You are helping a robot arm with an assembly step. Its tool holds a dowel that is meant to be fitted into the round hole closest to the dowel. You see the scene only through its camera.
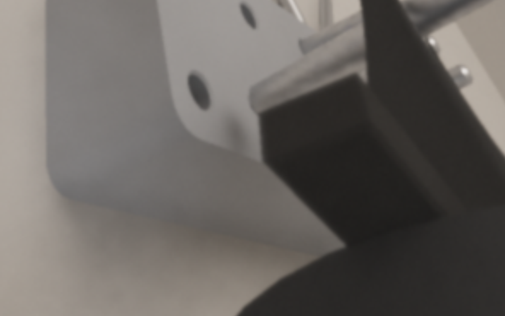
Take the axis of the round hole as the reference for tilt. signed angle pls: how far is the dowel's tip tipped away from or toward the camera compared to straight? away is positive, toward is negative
+4.9°
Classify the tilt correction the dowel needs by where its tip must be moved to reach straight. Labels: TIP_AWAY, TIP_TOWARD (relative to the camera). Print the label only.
TIP_TOWARD
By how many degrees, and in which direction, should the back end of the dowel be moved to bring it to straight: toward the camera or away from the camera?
4.9°, away from the camera
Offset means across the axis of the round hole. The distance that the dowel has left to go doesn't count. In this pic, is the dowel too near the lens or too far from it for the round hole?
Too far
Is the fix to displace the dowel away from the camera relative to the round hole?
No
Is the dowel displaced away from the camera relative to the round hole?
Yes
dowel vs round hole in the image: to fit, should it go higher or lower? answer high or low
high
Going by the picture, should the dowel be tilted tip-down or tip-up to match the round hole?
tip-up
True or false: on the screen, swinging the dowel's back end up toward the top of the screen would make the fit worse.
True
